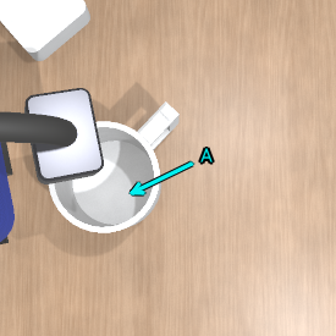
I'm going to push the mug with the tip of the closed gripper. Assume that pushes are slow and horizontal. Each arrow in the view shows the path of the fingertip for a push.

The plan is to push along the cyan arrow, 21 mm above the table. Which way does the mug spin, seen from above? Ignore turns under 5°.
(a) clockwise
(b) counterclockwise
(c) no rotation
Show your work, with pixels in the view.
The push goes from (191, 163) to (132, 192).
In the view, it goes mostly left.
The center of mass is at (117, 173).
The push's line passes below the center of mass.
Pushing left, below the center of mass, turns it clockwise.
Answer: a
